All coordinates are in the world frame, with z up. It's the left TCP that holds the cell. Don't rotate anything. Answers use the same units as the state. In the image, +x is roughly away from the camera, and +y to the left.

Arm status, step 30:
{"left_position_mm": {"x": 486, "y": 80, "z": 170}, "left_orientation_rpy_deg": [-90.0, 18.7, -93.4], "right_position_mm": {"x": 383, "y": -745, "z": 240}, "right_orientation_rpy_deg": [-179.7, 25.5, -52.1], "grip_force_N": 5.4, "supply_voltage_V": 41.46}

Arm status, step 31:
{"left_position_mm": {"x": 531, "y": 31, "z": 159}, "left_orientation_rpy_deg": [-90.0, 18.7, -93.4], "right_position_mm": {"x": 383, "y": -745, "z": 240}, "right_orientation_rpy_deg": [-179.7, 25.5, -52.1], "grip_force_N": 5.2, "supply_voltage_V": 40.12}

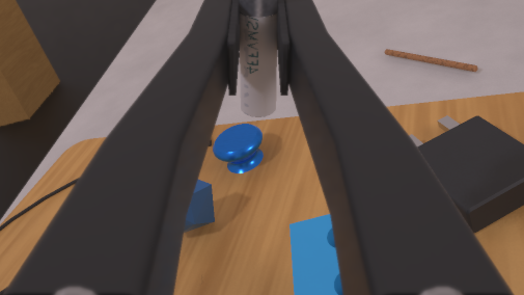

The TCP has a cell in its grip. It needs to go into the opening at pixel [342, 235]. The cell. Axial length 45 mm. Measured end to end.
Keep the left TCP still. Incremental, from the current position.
{"x": 0, "y": 0, "z": 0}
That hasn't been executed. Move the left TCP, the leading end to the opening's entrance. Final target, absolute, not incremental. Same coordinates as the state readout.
{"x": 534, "y": 20, "z": 100}
